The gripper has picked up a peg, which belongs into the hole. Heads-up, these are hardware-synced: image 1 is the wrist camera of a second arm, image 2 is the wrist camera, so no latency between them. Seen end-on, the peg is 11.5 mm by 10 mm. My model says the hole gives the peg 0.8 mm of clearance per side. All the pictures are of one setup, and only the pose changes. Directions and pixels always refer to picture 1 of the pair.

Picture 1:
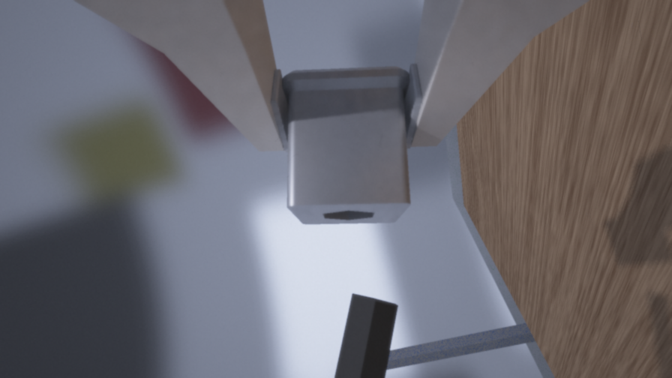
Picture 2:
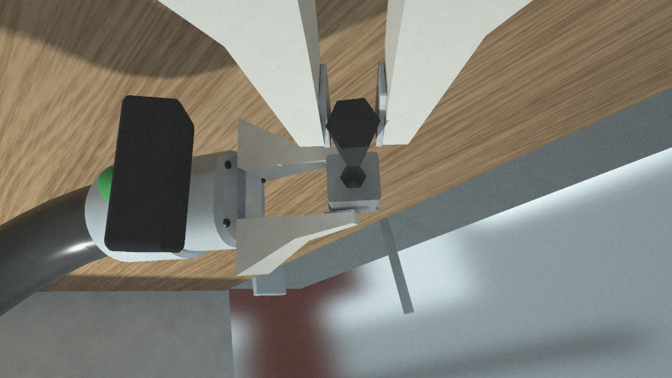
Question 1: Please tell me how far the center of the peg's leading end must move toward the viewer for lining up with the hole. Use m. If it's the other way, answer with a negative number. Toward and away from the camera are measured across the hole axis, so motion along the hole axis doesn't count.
0.0007

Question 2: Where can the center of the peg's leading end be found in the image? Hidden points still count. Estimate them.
(374, 299)

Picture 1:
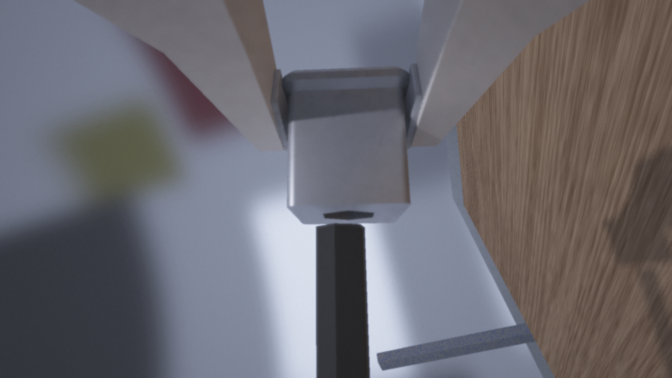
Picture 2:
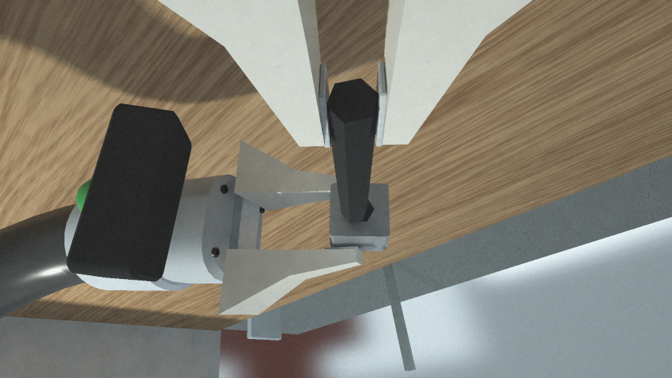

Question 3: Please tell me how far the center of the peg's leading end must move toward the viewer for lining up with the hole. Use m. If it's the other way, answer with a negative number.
-0.0023

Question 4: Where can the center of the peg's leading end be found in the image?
(340, 226)

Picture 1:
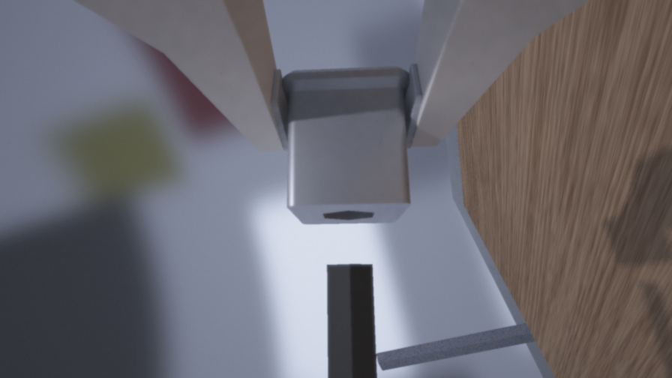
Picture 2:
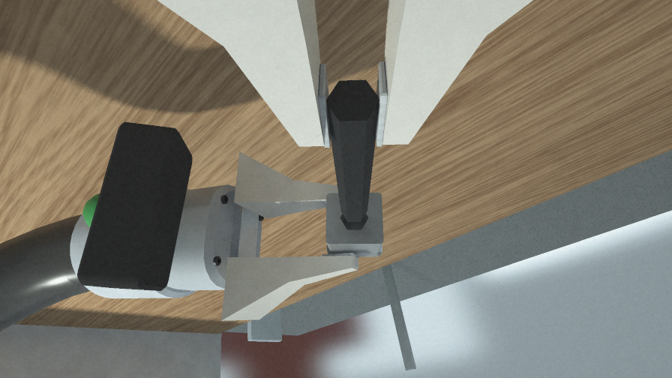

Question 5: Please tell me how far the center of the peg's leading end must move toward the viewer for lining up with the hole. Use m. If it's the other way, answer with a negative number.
0.0000

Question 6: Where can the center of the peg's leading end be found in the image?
(349, 264)
